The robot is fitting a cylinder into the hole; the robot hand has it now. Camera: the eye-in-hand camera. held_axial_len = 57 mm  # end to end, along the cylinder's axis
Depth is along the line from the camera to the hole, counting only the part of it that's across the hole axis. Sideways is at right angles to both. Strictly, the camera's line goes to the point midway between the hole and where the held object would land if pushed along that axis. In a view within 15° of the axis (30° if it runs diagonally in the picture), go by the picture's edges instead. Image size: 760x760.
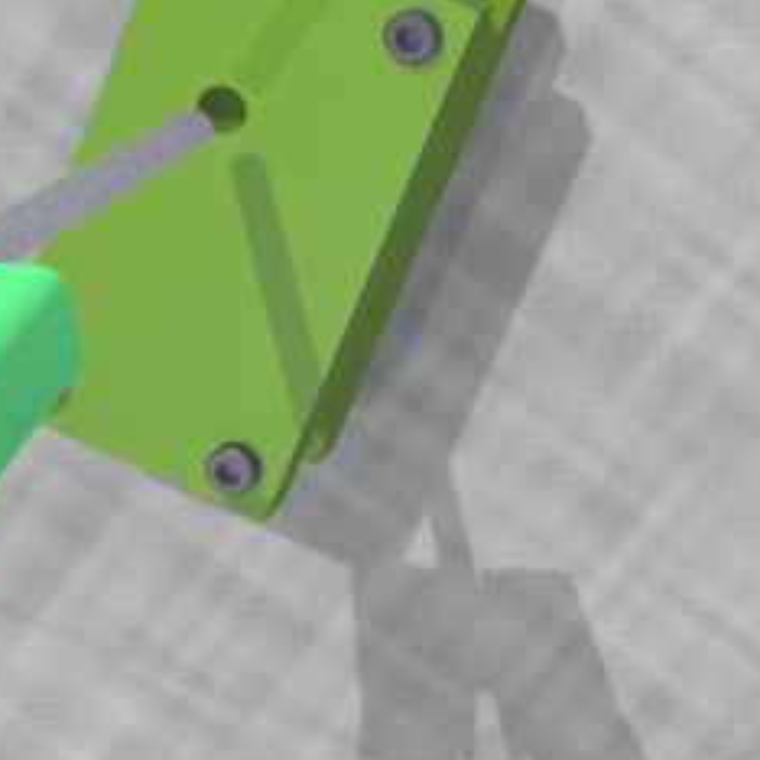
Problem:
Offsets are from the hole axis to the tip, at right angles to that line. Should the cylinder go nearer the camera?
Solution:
No

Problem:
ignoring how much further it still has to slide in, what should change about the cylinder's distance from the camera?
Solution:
make it farther

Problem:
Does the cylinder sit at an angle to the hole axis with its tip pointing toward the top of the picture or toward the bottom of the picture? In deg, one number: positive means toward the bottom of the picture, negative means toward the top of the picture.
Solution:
-2.2

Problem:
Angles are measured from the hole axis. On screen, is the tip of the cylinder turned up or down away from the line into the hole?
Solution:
up
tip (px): (195, 126)
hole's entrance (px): (221, 110)
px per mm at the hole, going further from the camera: 8.4
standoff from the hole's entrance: 7.8 mm
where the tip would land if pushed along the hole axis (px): (231, 108)
